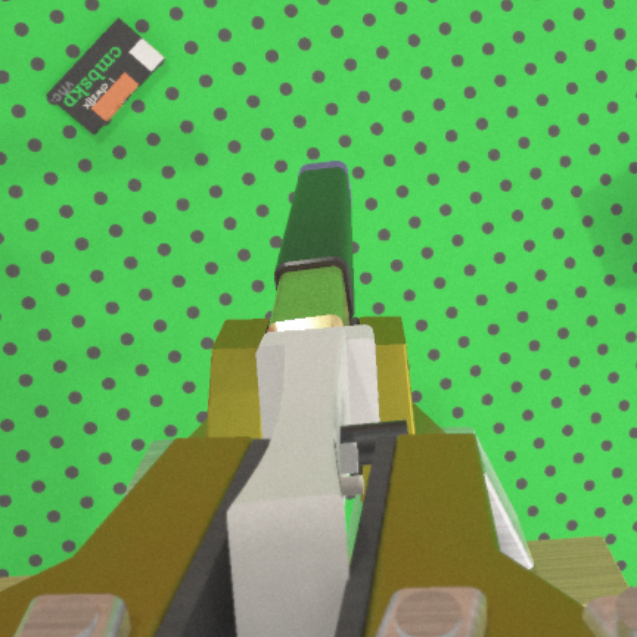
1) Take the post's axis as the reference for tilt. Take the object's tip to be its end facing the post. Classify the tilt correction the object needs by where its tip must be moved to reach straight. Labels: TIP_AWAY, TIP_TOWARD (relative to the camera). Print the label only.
TIP_TOWARD
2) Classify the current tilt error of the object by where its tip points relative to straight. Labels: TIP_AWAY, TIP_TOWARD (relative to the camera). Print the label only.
TIP_AWAY
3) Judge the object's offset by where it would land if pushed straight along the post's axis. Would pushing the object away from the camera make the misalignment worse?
No
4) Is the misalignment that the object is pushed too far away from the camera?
No
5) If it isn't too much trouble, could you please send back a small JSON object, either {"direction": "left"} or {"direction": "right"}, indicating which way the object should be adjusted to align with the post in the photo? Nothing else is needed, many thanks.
{"direction": "left"}
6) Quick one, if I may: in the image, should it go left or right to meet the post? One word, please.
left
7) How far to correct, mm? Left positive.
2 mm
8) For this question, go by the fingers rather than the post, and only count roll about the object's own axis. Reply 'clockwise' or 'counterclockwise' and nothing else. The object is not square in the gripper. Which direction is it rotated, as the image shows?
counterclockwise
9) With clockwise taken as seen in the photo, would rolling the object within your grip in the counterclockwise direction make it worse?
Yes
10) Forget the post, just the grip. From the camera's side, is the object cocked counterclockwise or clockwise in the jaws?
counterclockwise
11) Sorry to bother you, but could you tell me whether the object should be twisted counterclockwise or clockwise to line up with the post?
Counterclockwise
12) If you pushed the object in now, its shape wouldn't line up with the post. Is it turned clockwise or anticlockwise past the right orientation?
It's turned clockwise past it.
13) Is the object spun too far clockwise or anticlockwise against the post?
clockwise
